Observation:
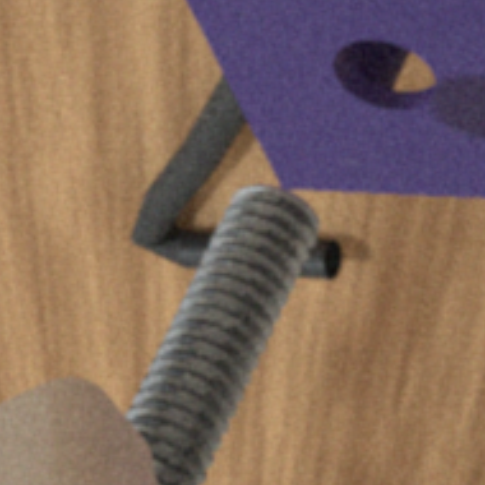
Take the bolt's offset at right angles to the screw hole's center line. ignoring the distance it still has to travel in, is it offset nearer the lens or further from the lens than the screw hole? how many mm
further from the lens, 3 mm
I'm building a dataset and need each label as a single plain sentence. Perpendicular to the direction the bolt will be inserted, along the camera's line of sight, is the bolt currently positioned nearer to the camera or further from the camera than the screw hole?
It is positioned further from the camera.
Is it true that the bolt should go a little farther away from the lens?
No
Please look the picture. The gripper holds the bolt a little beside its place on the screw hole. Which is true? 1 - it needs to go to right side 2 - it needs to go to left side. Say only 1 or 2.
1
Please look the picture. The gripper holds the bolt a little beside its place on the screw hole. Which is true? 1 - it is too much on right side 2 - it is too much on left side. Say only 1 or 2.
2
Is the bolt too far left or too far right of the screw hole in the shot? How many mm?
Left, 2 mm
